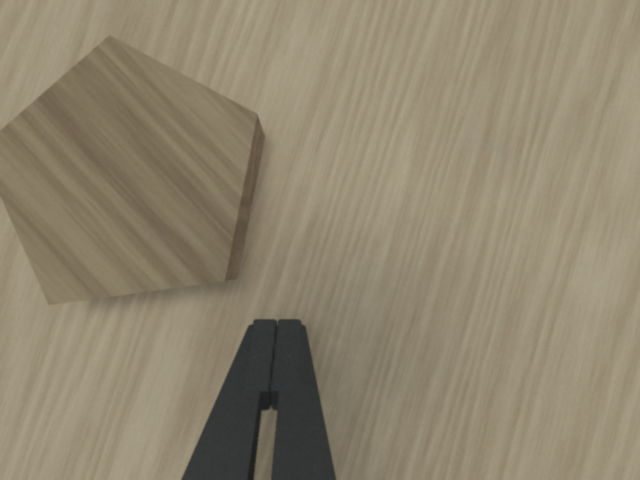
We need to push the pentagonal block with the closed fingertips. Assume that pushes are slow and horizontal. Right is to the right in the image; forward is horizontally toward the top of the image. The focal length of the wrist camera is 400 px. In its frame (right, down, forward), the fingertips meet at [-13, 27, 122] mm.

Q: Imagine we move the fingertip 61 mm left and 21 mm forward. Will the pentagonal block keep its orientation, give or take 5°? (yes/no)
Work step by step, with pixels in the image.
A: The push goes from [277, 328] to [78, 259].
In the image, it goes mostly left.
The center of mass is at [139, 182]. Projected to the push's height, it's at [132, 179].
The push's line passes below the center of mass.
Pushing left, below the center of mass, turns it clockwise.
Answer: no

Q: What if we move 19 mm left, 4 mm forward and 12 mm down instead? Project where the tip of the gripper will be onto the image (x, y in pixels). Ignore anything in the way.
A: [223, 309]

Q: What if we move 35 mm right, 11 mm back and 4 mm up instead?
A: [395, 369]
